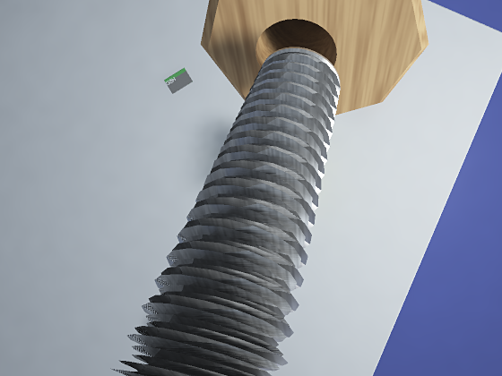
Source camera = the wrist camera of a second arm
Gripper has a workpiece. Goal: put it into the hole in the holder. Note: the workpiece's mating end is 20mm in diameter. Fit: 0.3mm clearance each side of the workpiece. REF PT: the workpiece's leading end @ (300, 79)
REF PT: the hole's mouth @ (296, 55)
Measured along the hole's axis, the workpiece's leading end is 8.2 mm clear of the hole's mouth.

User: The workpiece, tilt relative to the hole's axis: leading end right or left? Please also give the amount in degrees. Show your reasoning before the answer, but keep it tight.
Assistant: Leading end at (300, 79)
50 mm back along its center line: (222, 310)
If it were straight, that would be at (292, 320)
The difference has a component of 70.5 px left
At about 7.43 px/mm, that's 70.5 / 7.43 = 9.5 mm
Its rear end leans asin(9.5 / 50) = 11° that way, so its leading end points right
Answer: 11° right
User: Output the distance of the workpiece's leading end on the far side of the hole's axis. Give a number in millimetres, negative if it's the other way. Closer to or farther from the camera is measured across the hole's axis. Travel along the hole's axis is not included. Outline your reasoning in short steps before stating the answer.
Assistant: Leading end at (300, 79), hole at (296, 55)
Gap along the axis ≈ 8.2 mm
Pushed straight in, it lands at (301, 59)
Its miss has a component of 3.7 px farther from the camera
Scale that way ≈ 3.19 px/mm
Offset = 3.7 / 3.19 = 1.2 mm
Answer: +1.2
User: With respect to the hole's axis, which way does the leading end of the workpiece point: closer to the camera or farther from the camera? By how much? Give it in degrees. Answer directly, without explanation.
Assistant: 1° farther
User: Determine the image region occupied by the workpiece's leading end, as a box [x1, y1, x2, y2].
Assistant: [264, 47, 338, 107]
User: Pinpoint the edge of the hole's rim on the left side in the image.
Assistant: (255, 53)
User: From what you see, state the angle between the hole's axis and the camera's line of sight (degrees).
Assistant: 36
